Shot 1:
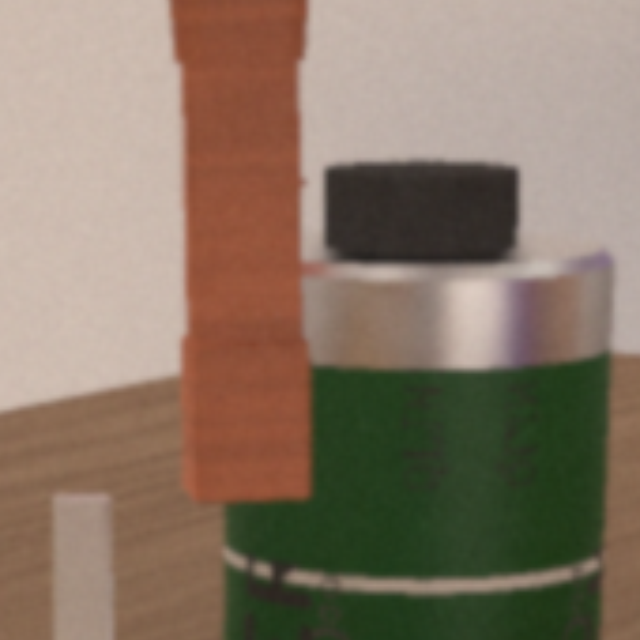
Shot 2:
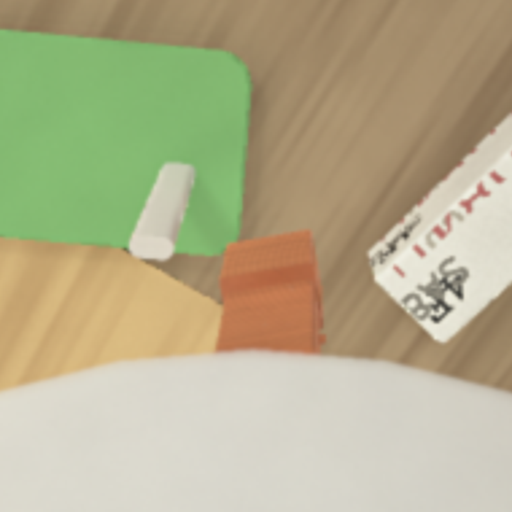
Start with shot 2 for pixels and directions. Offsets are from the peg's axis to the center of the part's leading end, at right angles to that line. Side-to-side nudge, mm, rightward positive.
-19.7 mm

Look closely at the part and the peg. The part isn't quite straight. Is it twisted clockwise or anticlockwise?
anticlockwise

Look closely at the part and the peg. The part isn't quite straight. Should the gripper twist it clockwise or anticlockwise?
clockwise

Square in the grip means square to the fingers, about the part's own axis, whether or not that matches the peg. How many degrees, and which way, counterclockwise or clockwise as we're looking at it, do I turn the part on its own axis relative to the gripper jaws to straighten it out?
11 degrees clockwise

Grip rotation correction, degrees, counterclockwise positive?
-11°
